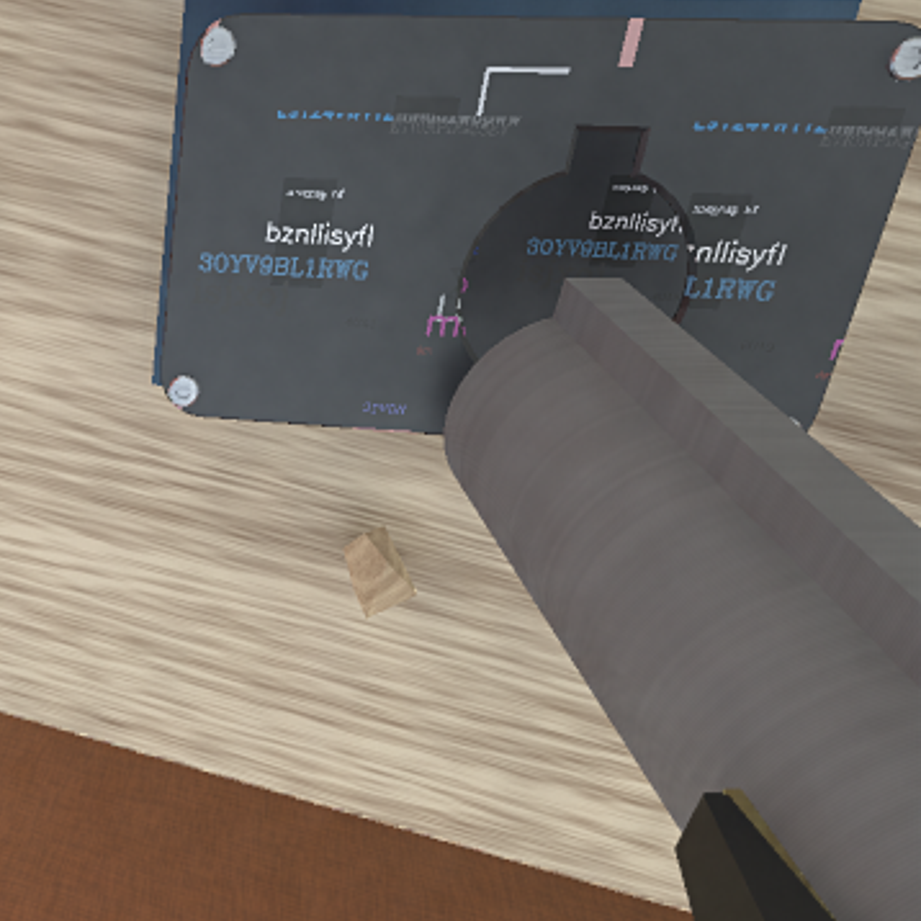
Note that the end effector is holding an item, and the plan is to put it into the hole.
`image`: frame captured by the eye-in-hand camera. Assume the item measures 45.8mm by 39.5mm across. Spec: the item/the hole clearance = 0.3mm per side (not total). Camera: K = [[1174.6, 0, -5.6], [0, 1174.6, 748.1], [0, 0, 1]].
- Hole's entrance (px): [573, 288]
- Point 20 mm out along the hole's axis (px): [595, 303]
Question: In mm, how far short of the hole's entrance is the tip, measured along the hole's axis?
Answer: Unclear when looking along the axis: roughly 0 to 21 mm. A look from the side would settle it.
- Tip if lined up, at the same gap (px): [581, 293]
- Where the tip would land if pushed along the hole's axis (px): [540, 406]
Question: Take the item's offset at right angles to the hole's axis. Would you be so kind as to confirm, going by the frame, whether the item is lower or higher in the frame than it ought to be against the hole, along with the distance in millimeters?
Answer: Lower, 22 mm
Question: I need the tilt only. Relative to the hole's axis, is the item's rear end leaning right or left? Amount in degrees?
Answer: Right, 13 degrees
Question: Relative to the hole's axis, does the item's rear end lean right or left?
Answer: Right
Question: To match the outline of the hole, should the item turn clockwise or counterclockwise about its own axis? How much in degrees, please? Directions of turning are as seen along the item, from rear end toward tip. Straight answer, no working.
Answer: Counterclockwise, 1 degree
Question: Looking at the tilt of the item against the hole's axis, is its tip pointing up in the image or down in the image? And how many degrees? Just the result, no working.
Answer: Up, 12 degrees
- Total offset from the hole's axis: 22 mm
